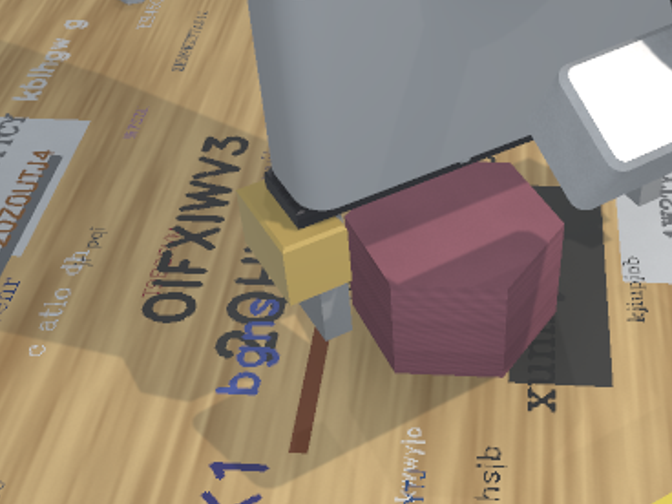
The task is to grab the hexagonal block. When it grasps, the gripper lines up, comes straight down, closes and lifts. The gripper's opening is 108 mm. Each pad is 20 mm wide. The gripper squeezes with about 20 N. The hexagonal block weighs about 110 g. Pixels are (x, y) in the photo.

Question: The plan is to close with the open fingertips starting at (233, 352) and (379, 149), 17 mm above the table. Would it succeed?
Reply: No.
